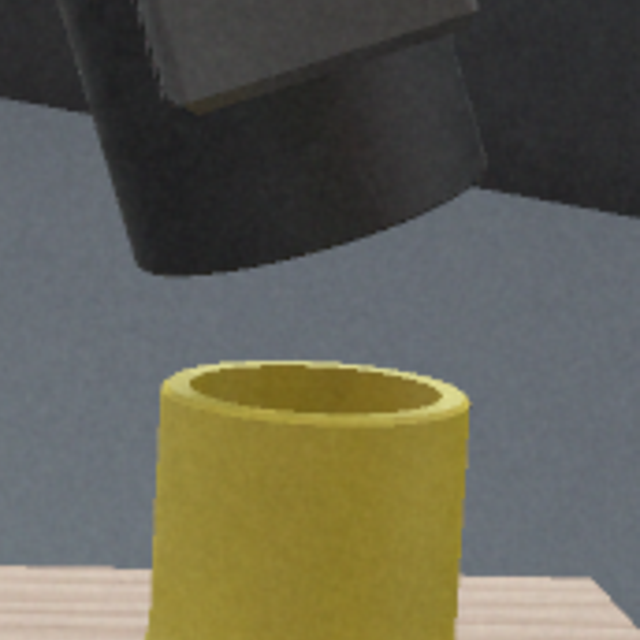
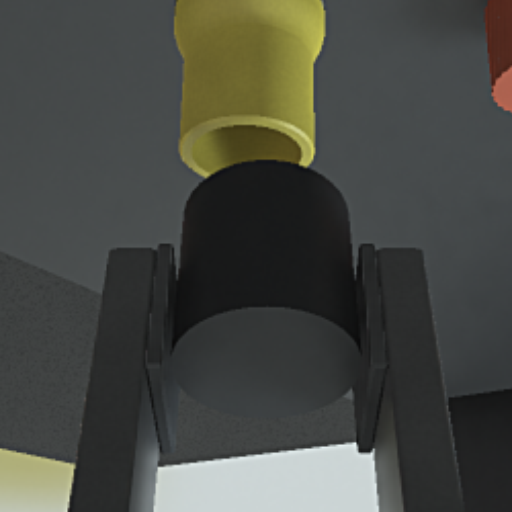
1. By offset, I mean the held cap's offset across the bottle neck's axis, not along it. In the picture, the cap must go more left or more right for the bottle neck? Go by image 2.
More left
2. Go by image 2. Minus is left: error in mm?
3.5 mm
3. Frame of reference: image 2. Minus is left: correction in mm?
-3.5 mm
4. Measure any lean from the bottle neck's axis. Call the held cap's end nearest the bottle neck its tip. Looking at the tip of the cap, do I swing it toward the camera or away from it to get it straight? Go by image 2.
Toward
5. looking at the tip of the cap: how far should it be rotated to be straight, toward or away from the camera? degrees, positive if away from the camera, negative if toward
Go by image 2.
-19.0°
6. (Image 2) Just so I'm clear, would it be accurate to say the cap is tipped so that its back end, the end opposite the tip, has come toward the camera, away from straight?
Yes
